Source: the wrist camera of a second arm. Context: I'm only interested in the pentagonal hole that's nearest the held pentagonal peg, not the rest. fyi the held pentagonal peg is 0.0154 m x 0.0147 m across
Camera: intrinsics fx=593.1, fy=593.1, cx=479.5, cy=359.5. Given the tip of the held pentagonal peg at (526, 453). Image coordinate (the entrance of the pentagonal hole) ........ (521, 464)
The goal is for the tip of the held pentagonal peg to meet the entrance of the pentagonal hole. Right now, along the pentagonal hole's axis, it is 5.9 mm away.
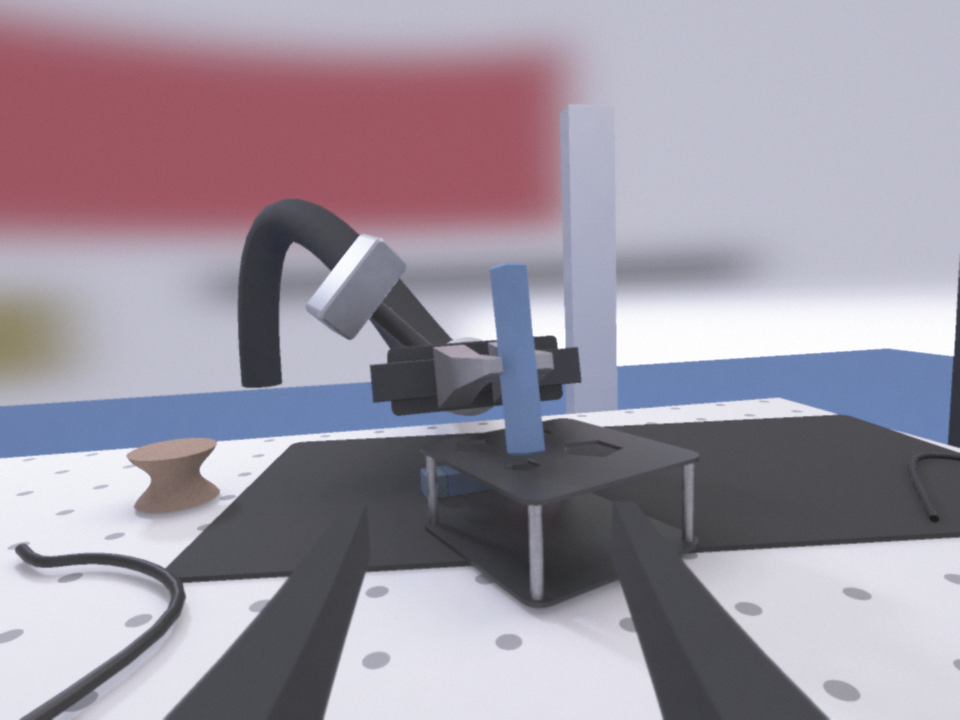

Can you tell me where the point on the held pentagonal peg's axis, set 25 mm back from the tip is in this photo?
(520, 393)

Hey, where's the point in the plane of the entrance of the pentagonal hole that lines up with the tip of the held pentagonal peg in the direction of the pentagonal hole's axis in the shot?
(527, 467)

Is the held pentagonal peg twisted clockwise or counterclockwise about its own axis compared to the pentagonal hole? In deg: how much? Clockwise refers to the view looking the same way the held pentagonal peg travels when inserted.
21° clockwise

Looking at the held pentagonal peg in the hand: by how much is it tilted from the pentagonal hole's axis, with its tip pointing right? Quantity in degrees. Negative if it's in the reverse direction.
+4

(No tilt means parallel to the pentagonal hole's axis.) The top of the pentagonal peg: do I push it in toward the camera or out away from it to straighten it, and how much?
In toward the camera, 10 degrees

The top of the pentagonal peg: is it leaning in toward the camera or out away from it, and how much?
Out away from the camera, 10 degrees

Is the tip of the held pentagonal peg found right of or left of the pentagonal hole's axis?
Right

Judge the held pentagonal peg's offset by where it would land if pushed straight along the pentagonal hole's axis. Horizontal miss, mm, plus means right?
2.4 mm

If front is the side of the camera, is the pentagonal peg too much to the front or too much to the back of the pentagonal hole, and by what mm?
Too much to the front, 3.8 mm.

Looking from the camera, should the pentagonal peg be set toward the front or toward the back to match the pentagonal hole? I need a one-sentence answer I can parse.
It should be set toward the back.

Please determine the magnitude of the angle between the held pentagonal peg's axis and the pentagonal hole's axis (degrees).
11
